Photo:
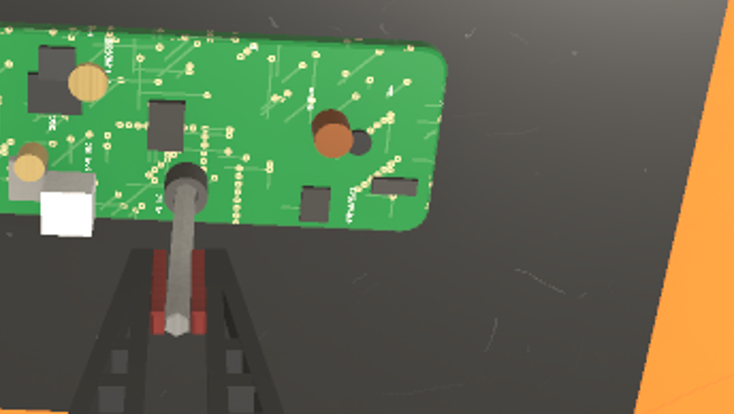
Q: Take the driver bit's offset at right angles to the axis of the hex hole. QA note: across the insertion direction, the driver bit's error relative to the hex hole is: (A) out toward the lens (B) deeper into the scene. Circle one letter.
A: A
